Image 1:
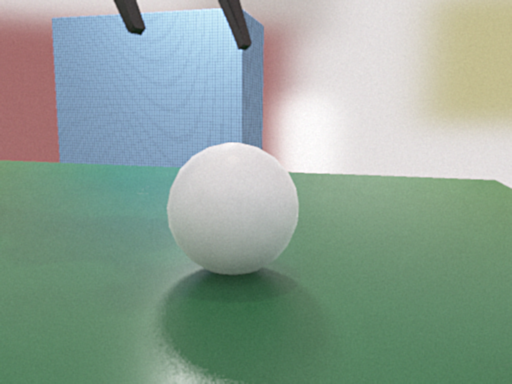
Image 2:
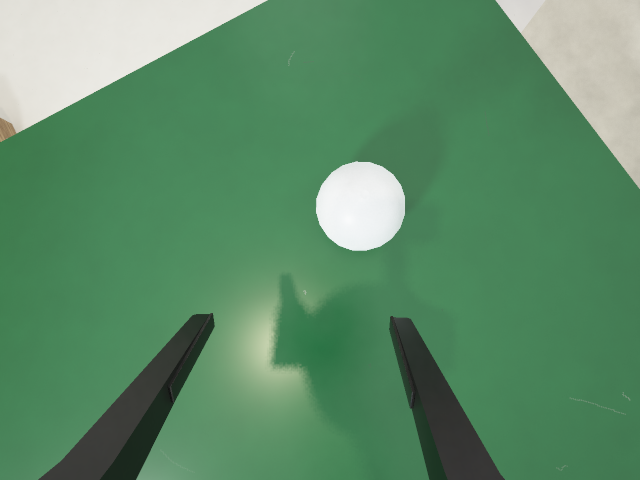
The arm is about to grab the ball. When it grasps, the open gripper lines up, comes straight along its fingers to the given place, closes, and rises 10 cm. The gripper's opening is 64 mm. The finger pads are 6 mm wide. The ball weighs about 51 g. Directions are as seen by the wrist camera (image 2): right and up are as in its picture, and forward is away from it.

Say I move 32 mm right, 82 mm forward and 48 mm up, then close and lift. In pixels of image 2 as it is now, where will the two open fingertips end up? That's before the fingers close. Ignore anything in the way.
(309, 209) and (414, 210)

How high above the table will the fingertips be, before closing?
31 mm

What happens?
It's held firmly, and lifts cleanly.

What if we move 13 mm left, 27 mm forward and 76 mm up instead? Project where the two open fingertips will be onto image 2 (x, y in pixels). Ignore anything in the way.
(203, 136) and (346, 136)

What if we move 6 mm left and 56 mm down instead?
(197, 471) and (372, 476)

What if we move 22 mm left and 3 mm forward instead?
(157, 317) and (328, 320)

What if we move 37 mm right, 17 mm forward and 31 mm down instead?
(315, 382) and (470, 386)

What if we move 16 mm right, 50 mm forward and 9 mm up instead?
(276, 279) and (401, 281)

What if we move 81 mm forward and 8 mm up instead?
(256, 273) and (361, 275)

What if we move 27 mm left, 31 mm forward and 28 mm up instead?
(177, 241) and (316, 243)

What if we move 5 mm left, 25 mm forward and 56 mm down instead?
(220, 431) and (365, 435)
